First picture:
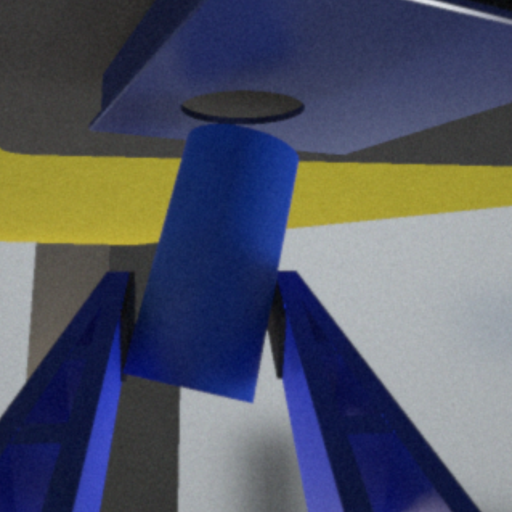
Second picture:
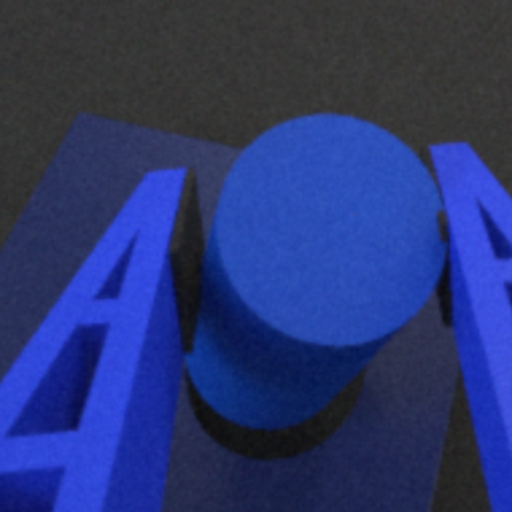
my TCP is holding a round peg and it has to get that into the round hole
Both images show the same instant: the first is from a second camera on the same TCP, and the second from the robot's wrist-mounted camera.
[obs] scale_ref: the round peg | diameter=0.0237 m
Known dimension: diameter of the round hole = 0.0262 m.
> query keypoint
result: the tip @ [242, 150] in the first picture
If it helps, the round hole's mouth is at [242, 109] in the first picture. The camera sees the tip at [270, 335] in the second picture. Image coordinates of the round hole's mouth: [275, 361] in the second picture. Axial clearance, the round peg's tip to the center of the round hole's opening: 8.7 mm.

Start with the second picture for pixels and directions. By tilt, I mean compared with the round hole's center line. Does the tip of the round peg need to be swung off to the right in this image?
Yes.

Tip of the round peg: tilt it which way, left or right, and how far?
11° to the right

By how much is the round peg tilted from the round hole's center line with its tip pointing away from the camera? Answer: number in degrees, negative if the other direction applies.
12

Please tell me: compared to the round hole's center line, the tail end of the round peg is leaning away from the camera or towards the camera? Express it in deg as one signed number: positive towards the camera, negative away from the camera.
12
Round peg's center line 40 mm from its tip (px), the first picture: [196, 350]
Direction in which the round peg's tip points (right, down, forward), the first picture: [0.21, -0.90, 0.39]
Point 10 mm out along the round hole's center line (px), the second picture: [269, 334]
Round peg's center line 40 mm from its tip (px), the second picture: [322, 242]
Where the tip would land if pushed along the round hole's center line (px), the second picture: [276, 359]
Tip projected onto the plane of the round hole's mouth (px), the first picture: [242, 109]
